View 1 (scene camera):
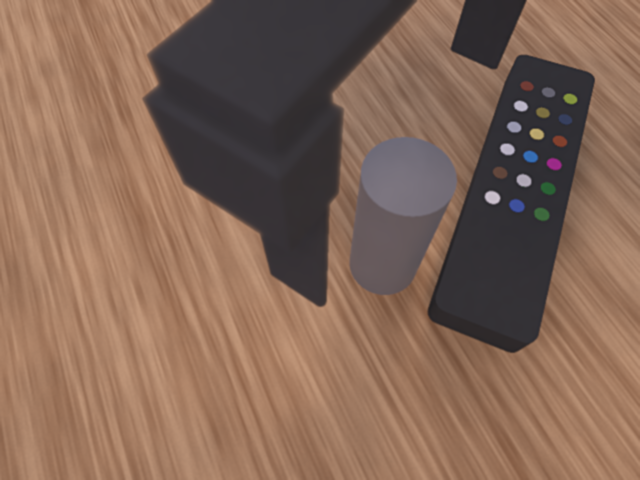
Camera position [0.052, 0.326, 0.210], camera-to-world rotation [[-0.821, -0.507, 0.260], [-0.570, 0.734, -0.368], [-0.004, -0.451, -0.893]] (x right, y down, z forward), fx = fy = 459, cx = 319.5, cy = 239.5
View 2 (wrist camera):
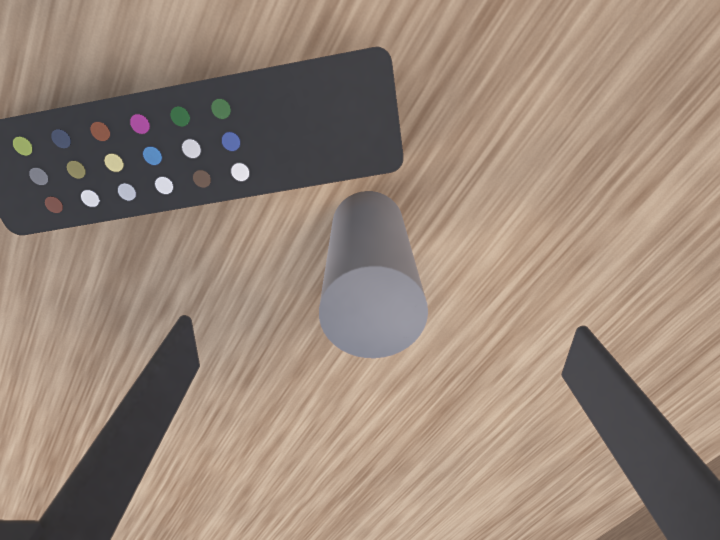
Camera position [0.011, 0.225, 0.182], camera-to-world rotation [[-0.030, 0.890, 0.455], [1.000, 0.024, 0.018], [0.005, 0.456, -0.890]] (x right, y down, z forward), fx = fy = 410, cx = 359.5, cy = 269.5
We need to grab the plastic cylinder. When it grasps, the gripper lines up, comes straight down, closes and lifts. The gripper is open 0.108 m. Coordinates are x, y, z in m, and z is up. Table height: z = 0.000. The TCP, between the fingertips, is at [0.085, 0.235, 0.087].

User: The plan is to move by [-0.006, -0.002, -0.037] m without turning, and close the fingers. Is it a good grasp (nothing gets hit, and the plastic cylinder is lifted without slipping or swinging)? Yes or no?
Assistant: Yes

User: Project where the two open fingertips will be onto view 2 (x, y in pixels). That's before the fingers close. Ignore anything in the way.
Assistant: [223, 264] and [519, 273]

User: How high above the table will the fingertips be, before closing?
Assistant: 0.049 m

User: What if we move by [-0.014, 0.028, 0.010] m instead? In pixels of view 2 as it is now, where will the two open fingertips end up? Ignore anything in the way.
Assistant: [286, 326] and [709, 337]

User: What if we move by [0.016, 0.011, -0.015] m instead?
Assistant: [252, 354] and [567, 362]
